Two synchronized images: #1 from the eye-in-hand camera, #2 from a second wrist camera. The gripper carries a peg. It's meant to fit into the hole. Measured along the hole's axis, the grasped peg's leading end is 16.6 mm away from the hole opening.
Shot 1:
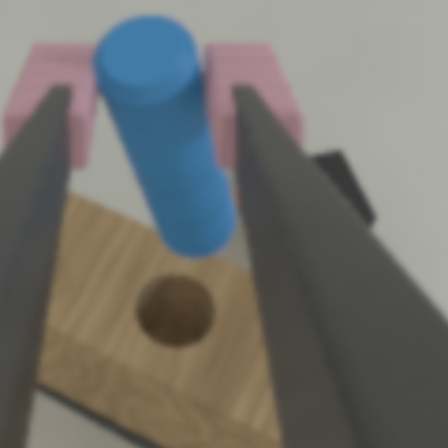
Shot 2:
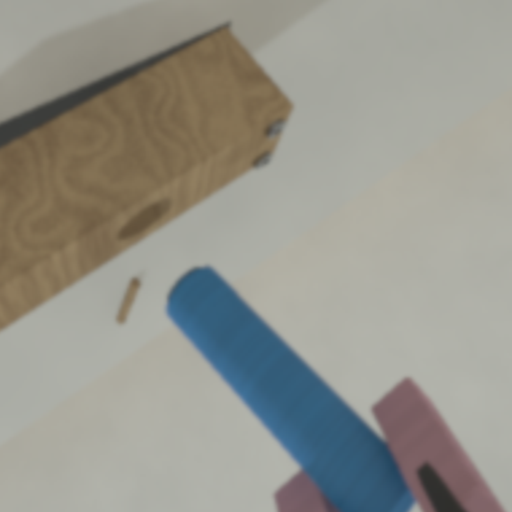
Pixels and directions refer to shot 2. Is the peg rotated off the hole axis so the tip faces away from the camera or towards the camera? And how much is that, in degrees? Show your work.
If it were straight, the peg would be seen about 81° from end-on
It's seen about 68° from end-on
Its tail end leans 81 - 68 = 13° towards the camera, so its tip points away from the camera
Final answer: 13° away

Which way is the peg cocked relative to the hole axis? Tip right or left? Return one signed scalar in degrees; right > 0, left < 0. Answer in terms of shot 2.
-10

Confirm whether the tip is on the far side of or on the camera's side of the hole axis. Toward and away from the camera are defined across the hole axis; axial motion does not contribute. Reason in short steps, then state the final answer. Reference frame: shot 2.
Shot 2: tip at (184, 286), hole at (145, 219)
Shot 1: tip at (197, 224), hole at (175, 309)
Let g be the gap along the axis, d the offset away from shot 2's camera, and s the offset to the right in shot 2
s ≈ -0.8 mm
In shot 2 it looks 18.7 mm out along the axis: 0.97 g + 0.26 d = 18.7
In shot 1 it looks 16.8 mm out along the axis: 0.48 g + 0.87 d + 0.1 s = 16.8
Solving: g = 16.5 mm, d = 10.3 mm
Final answer: far side

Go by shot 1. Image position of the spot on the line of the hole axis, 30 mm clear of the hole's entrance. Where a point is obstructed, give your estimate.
(187, 227)

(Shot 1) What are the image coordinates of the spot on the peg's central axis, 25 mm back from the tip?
(179, 168)

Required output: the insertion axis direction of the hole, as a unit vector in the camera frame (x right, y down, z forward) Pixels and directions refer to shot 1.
[-0.05, 0.71, 0.70]

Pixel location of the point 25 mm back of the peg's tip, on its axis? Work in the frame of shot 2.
(258, 364)

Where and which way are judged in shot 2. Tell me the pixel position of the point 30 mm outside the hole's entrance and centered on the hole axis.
(217, 329)

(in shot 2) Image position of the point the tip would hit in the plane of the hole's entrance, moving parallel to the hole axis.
(148, 229)

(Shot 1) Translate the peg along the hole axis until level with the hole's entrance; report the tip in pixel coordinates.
(190, 268)
